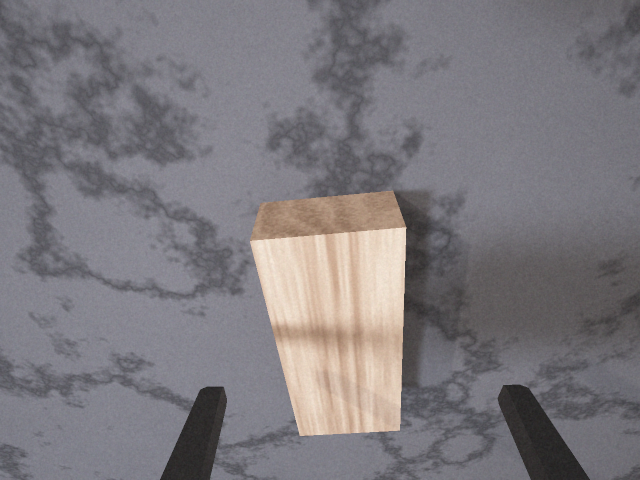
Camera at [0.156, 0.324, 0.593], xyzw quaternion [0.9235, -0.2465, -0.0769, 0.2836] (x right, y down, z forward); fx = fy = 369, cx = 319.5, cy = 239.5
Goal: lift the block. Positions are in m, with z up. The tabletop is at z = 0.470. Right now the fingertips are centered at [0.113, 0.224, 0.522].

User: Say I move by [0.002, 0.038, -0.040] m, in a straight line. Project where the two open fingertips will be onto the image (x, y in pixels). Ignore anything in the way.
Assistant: [188, 238] and [433, 235]

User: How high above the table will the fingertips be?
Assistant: 0.012 m

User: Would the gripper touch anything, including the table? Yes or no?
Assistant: No
